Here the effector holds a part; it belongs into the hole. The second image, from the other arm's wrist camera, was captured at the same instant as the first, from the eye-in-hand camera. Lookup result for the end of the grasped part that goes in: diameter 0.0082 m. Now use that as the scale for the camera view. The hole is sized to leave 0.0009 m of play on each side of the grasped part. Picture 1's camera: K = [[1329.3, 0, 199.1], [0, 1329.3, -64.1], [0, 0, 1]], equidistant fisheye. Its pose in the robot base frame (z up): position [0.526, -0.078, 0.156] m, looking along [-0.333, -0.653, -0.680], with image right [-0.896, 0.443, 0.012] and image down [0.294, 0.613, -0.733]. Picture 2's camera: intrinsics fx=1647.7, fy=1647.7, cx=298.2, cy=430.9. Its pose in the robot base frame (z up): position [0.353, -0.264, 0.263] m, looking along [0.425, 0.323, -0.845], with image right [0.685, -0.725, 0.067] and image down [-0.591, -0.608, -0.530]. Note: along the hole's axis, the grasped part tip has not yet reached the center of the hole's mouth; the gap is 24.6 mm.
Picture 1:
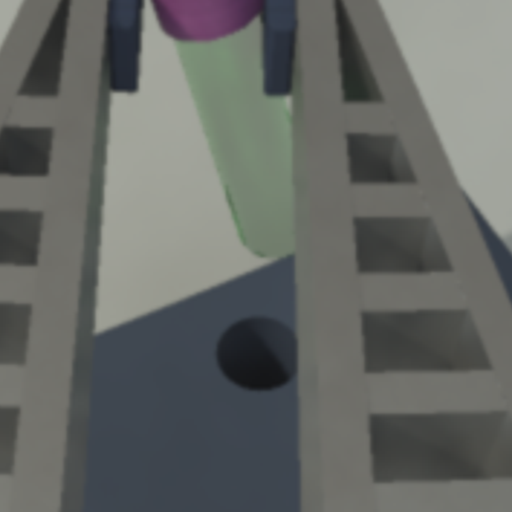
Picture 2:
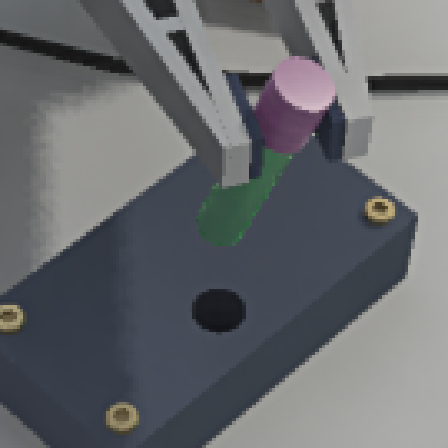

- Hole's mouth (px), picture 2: (218, 310)
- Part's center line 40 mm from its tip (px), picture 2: (304, 84)
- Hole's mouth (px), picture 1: (259, 353)
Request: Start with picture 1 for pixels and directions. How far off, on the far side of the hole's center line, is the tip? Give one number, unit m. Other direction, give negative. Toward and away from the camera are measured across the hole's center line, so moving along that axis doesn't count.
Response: 0.0005
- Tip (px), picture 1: (280, 231)
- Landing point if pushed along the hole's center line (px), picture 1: (267, 350)
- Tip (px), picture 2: (218, 227)
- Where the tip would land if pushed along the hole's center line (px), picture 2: (214, 313)
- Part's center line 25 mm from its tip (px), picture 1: (222, 42)
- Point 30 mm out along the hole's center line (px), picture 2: (223, 204)
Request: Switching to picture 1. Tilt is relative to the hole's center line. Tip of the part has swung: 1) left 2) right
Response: 2
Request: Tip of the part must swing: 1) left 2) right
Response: 1
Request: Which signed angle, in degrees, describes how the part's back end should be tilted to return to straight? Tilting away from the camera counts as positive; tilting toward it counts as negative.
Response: -8°
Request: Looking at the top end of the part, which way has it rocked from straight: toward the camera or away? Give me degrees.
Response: Away from the camera, 8°
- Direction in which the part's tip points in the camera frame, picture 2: [-0.36, 0.44, 0.82]
